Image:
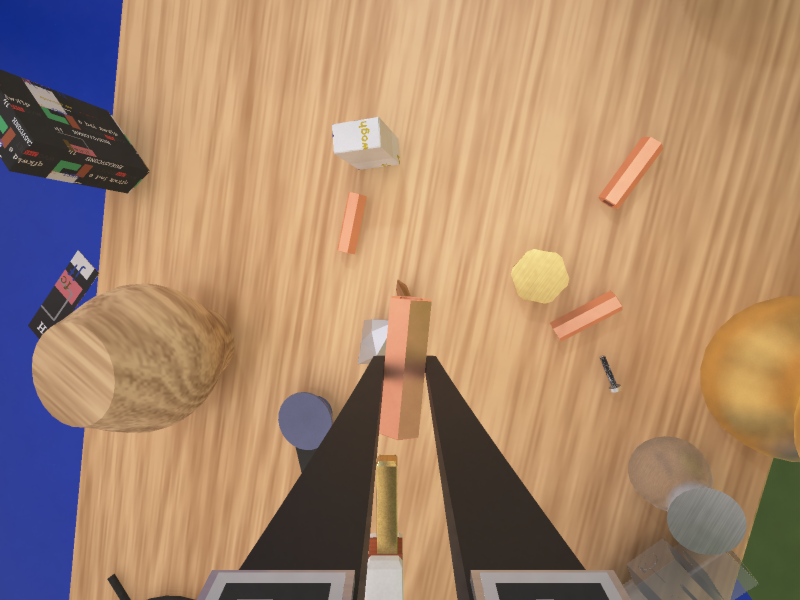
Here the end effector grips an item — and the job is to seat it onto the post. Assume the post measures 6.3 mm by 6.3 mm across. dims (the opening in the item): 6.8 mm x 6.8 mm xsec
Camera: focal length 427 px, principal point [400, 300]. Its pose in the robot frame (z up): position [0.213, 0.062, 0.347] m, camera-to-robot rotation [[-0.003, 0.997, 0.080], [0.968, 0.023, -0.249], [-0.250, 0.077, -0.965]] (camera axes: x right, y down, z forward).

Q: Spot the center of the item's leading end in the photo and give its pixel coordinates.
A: [399, 431]
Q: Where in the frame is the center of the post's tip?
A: [387, 457]
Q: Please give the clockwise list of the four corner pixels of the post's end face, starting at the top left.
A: [379, 454], [395, 454], [395, 461], [378, 461]
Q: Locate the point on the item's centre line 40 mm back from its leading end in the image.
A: [410, 305]
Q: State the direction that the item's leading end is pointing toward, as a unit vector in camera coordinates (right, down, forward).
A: [-0.09, 0.99, 0.09]
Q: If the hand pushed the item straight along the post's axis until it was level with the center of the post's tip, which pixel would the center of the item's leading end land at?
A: [399, 451]
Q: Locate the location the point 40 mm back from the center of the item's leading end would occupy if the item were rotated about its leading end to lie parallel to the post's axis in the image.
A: [399, 304]
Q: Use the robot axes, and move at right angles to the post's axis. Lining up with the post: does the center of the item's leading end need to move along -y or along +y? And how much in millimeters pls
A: -y, 2 mm
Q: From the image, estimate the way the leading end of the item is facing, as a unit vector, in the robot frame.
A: [1.00, -0.09, 0.02]
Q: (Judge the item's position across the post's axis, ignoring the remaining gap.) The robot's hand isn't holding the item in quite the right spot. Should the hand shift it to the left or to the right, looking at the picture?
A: It should shift it to the left.
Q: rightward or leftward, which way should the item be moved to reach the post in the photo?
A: leftward
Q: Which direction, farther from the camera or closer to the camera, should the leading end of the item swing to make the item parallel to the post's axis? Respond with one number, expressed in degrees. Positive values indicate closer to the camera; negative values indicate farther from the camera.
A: -0.3
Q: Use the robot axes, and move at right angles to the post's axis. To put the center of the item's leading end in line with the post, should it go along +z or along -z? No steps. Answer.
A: +z
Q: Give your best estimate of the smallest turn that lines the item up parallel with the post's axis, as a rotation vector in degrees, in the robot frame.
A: [0, 2, 5]
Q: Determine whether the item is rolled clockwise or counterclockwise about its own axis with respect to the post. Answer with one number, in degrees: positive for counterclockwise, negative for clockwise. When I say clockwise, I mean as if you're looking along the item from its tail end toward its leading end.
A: -3.5
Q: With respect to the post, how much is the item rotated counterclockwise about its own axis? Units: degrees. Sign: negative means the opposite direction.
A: -3.5
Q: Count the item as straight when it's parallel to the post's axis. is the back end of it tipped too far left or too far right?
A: right
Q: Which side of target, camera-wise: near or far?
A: Far.
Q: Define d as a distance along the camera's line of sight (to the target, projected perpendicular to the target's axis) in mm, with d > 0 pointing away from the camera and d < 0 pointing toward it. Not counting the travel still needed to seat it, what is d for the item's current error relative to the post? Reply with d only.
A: 4
